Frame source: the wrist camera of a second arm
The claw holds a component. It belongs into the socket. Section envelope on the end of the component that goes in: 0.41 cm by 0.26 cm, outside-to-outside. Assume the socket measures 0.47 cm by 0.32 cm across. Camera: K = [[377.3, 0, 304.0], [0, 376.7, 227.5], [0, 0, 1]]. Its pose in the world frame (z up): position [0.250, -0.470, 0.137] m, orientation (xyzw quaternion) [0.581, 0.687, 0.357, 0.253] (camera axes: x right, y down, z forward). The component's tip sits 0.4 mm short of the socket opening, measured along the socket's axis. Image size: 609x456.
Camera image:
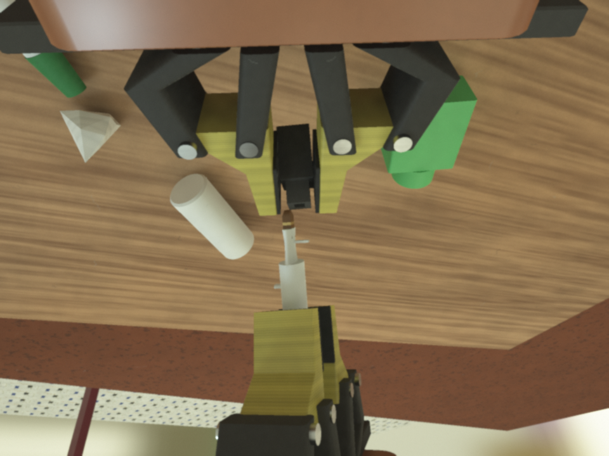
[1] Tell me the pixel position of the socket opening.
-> (299, 205)
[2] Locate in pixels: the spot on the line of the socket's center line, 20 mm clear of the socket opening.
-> (304, 271)
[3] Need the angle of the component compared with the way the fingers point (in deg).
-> 15°
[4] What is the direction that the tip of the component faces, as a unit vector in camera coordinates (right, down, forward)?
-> [-0.08, -0.99, -0.08]
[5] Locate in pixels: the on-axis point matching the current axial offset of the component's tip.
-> (299, 207)
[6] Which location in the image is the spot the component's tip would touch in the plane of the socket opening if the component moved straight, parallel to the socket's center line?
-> (287, 208)
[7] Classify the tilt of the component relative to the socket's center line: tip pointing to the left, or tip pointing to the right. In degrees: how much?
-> 0°
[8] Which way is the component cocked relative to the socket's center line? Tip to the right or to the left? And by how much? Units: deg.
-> 0°
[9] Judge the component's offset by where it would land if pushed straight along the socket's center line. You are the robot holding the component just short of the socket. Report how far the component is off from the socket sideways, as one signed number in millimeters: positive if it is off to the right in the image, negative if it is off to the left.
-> -4 mm
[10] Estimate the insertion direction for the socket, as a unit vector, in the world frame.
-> [-0.45, -0.11, -0.89]
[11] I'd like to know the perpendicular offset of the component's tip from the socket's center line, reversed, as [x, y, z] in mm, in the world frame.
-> [-2.8, 3.3, 1.0]
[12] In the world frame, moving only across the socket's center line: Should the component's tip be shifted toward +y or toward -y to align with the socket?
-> +y
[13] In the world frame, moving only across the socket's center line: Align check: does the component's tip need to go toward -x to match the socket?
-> Yes
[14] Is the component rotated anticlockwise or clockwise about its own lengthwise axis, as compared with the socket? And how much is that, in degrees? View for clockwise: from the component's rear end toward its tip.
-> Unclear from this view: probably between 6° anticlockwise and 41° anticlockwise. A closer look or another angle would help.
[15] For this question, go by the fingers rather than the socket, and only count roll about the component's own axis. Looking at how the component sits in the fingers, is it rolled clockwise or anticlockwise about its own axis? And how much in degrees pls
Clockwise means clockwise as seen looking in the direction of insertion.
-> Unclear from this view: probably between 34° clockwise and 1° anticlockwise. A closer look or another angle would help.
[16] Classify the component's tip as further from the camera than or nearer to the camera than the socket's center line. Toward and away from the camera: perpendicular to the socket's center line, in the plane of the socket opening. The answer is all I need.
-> Further
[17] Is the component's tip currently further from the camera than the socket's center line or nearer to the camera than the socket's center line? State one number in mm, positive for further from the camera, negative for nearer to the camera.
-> 2
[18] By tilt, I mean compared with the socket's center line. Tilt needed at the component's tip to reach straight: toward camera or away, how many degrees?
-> Away, 15°
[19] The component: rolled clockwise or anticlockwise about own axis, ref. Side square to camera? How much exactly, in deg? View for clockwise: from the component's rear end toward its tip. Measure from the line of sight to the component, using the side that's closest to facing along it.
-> Unclear from this view: somewhere between 15° clockwise and 21° anticlockwise. I'd look again from closer, or from another side.
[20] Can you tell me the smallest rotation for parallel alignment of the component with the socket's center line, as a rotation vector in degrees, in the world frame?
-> [4, -15, 0]
